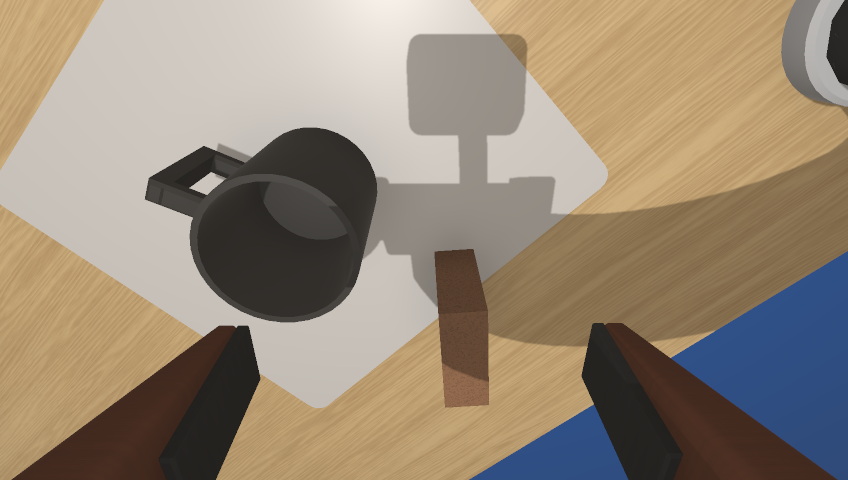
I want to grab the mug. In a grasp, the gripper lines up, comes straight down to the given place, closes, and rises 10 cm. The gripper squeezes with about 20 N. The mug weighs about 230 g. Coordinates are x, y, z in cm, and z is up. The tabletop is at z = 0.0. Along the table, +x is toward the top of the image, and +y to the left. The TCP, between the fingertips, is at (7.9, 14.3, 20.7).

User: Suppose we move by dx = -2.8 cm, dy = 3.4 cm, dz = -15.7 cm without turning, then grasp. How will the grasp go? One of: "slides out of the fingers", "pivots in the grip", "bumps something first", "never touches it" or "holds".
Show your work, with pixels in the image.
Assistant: Open fingertips: (296, 199) and (420, 199)
Their height above the table: 5.0 cm
Way in: clear.
The fingers overlap it by 4.3 cm from their tips.
Width at the pads: 1.0 cm
Once gripped, the pads press on it about 5° from head-on.
Weight: about 230 g
Center of mass: (292, 207), 4.3 cm horizontally from the middle of where it's gripped
The pads can hold that.
Answer: holds
